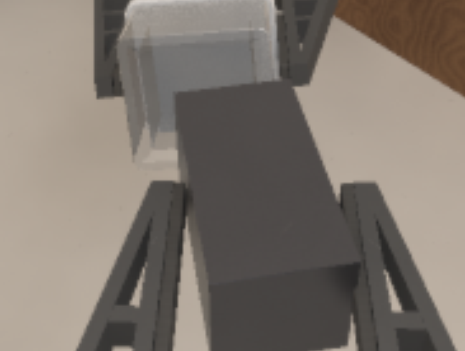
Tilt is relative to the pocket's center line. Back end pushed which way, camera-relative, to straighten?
Toward the camera.

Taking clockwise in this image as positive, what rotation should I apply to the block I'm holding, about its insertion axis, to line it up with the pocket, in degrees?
-4°

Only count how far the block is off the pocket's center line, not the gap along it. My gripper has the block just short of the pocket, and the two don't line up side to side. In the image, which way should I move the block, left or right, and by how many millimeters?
Left, 7.6 mm

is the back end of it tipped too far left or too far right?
right

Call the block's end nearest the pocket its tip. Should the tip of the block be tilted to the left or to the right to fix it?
The tip should be tilted to the right.

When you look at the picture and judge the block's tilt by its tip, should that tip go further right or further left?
The tip should go further right.
